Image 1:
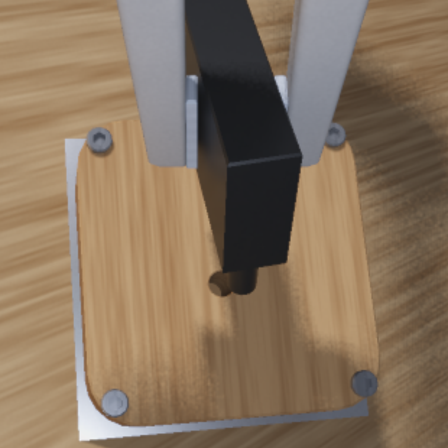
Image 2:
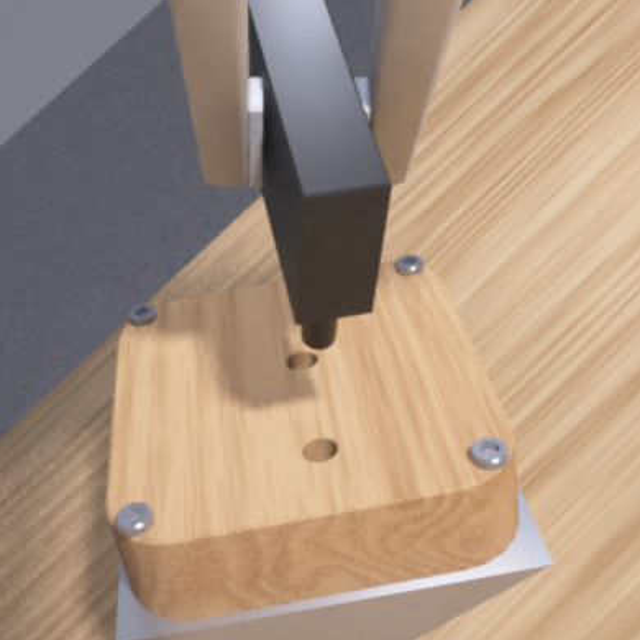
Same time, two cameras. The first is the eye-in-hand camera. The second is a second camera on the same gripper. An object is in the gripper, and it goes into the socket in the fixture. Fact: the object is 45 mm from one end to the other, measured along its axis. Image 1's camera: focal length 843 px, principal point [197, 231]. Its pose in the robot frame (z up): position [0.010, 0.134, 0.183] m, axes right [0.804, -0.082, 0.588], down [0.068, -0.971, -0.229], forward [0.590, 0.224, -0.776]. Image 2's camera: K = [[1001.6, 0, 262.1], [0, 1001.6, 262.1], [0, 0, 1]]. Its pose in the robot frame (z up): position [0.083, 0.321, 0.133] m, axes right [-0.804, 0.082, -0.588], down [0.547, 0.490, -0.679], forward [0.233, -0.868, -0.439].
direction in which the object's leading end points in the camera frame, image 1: [0.00, 0.60, 0.80]
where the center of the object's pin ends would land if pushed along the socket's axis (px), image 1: [208, 255]
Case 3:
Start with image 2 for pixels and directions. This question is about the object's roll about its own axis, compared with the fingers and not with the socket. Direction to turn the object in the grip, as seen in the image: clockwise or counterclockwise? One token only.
clockwise
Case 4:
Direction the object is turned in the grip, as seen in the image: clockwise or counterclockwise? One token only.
counterclockwise
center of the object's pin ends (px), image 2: [301, 274]
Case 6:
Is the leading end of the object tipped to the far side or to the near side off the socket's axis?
far side
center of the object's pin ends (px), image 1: [227, 232]
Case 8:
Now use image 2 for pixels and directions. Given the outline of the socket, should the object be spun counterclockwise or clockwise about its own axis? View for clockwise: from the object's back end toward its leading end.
clockwise
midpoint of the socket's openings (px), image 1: [216, 229]
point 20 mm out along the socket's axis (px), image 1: [234, 206]
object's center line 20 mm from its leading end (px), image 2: [305, 200]
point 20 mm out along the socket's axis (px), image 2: [293, 309]
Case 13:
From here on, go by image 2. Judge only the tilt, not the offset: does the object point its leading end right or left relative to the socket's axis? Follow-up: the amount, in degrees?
7 degrees left
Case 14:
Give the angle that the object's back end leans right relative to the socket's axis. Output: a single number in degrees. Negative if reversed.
7
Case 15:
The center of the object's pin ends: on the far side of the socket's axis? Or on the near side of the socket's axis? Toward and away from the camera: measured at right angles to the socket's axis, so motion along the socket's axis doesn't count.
far side
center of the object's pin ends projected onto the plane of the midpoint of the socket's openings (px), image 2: [319, 378]
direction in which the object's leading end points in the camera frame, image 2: [0.00, 0.60, 0.80]
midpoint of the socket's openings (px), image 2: [309, 401]
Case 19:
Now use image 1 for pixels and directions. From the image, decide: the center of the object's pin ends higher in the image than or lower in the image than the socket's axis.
lower
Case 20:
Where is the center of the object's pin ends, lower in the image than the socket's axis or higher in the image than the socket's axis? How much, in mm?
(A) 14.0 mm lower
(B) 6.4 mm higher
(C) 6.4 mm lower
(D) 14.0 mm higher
C
